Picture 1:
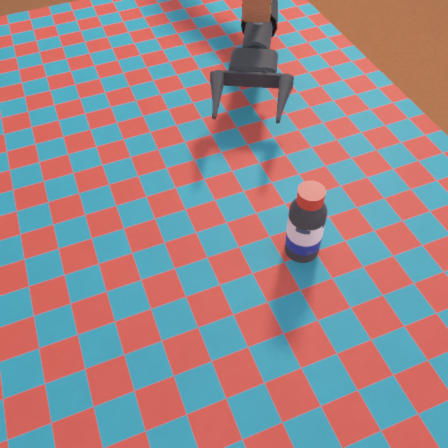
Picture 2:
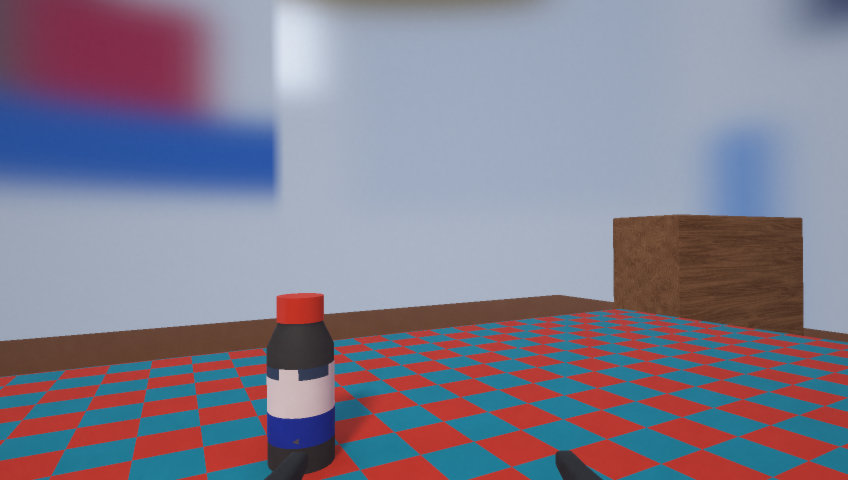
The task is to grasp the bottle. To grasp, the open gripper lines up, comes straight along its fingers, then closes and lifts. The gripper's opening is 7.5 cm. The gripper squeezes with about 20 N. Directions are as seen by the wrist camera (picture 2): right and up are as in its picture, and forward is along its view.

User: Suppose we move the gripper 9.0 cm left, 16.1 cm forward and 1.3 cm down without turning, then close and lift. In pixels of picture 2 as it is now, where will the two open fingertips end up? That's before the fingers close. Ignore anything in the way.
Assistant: (230, 363) and (345, 363)

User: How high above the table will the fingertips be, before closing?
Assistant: 5.4 cm

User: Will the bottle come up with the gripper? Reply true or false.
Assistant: true
